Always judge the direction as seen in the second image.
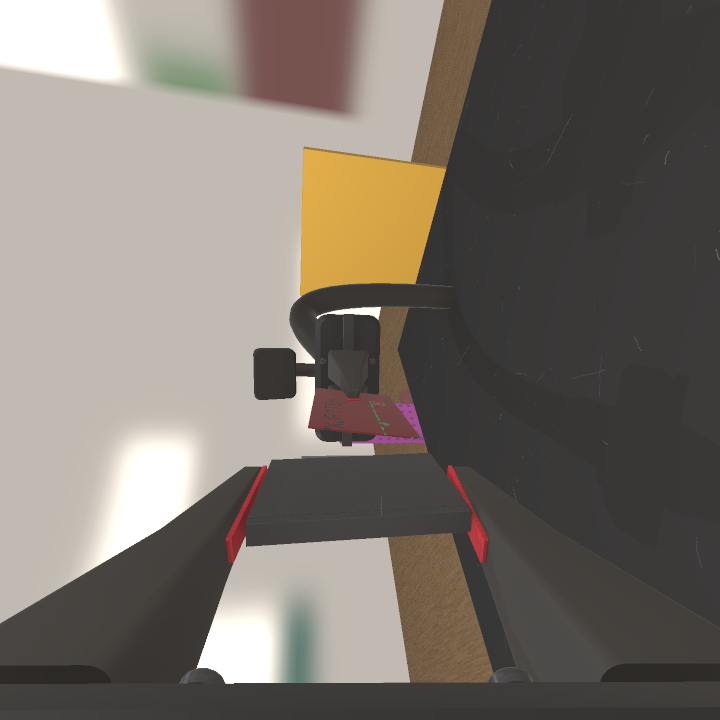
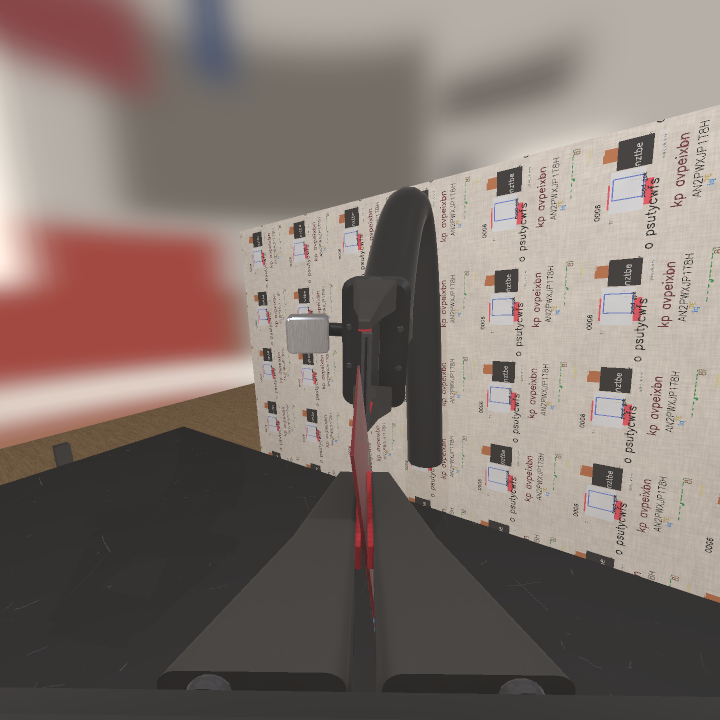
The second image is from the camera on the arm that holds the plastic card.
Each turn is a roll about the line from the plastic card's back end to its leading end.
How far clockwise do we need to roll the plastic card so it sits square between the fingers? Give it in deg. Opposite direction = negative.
7

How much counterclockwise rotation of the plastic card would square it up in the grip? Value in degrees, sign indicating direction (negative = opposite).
-7
